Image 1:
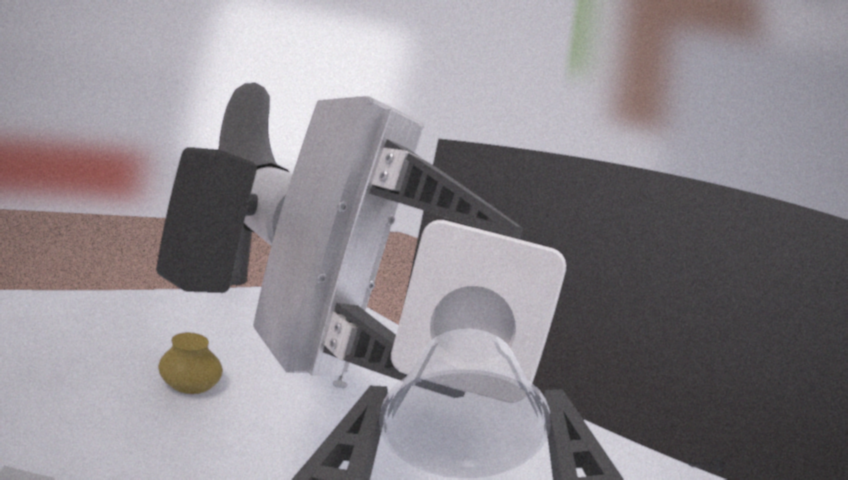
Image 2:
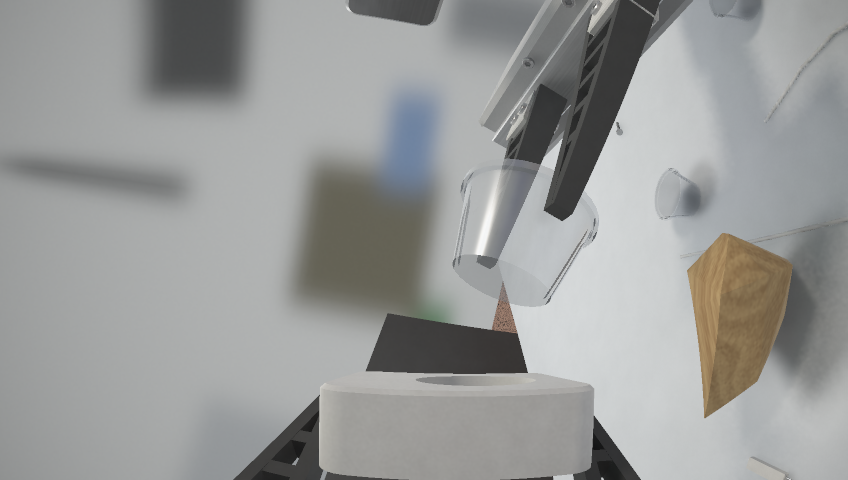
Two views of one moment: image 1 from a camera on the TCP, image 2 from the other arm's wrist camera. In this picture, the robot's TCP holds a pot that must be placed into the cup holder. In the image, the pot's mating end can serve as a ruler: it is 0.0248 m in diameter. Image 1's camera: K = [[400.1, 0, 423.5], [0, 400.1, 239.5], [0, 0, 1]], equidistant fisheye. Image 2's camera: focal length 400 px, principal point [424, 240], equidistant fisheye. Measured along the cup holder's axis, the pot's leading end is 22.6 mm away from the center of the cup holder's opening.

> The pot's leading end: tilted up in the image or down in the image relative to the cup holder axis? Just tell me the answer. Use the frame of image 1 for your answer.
Up
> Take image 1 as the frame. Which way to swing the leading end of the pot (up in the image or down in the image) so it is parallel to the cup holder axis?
Down
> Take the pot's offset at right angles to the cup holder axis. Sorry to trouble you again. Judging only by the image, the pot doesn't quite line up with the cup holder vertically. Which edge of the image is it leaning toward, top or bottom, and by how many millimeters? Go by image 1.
Bottom, 6.1 mm
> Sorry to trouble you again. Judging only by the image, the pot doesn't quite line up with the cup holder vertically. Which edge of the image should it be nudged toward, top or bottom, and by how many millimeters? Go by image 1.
Top, 6.1 mm
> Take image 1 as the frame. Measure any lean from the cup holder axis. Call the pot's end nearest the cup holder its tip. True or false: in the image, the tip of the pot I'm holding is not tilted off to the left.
False
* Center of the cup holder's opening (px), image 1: [472, 328]
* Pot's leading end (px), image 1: [467, 367]
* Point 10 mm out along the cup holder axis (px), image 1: [470, 335]
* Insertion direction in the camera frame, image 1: [0.17, 0.04, 0.98]
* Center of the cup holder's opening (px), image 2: [475, 380]
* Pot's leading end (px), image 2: [500, 282]
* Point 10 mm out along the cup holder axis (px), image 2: [476, 336]
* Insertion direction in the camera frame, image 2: [-0.02, 0.96, -0.26]
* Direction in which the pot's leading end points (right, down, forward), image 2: [-0.42, 0.83, -0.37]
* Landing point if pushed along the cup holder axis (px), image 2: [500, 379]
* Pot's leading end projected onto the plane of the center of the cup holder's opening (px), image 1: [471, 347]
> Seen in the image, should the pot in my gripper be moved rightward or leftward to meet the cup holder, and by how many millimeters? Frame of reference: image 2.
Leftward, 5.7 mm
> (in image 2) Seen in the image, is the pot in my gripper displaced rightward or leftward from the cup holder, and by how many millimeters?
Rightward, 5.7 mm
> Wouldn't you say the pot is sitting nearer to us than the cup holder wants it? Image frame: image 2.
No
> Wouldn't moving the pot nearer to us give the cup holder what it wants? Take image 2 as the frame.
Yes
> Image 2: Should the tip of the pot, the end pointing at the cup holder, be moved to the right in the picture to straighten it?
Yes
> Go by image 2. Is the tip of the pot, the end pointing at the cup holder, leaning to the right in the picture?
No
